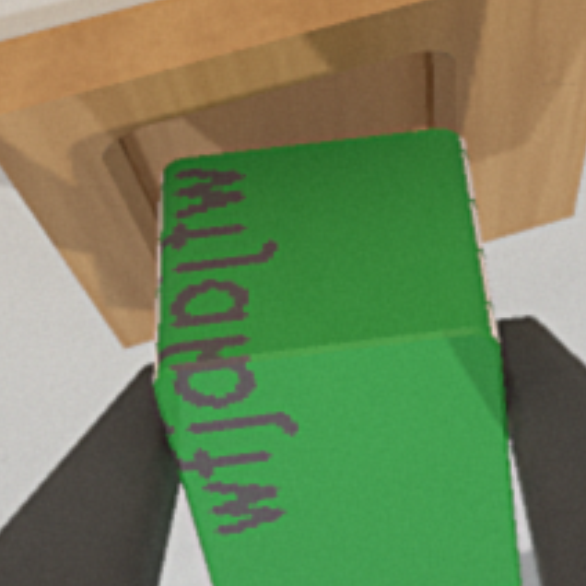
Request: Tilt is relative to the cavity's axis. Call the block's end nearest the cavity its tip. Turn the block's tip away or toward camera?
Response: toward
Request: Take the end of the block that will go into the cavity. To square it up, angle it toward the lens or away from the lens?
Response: Toward the lens
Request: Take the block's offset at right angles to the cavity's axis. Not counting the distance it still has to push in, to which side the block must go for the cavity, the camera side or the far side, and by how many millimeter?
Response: To the camera side, 1.7 mm.
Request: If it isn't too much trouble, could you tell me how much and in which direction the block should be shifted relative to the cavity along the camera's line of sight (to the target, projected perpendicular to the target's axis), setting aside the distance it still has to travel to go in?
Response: 1.7 mm toward the camera
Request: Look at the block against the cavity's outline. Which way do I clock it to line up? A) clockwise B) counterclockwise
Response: B
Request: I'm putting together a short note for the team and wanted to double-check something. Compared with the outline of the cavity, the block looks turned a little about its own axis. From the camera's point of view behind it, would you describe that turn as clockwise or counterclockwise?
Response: Clockwise
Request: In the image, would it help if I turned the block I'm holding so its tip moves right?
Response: No
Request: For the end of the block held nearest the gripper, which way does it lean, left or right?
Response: left
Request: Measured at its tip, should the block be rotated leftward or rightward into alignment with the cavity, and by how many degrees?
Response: Leftward, 9°
